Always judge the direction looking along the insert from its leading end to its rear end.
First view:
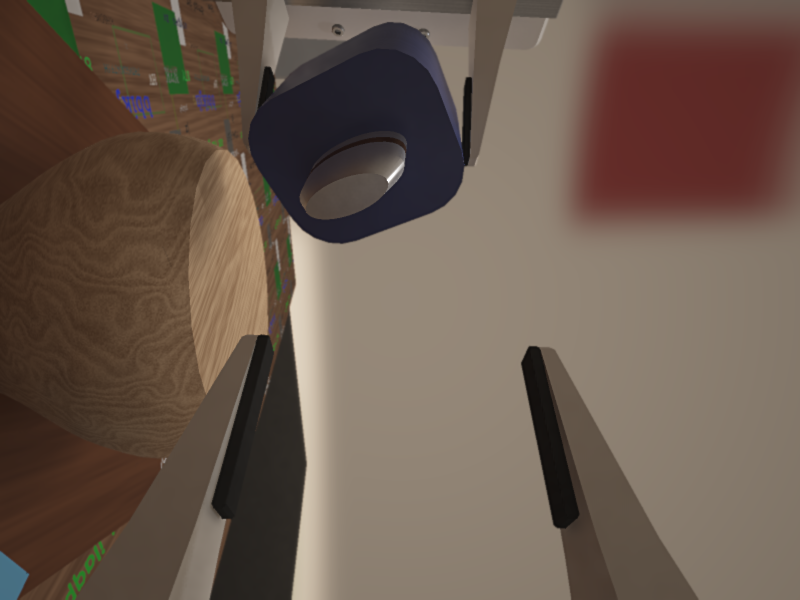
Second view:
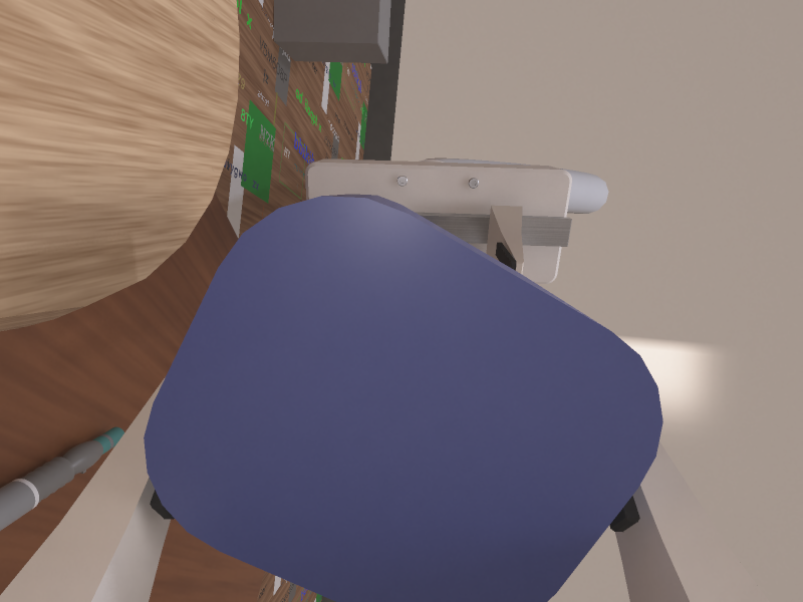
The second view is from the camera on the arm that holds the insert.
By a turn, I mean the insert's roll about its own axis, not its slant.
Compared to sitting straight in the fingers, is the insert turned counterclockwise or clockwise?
Counterclockwise
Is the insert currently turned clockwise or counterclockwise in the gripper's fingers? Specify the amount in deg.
27 deg counterclockwise
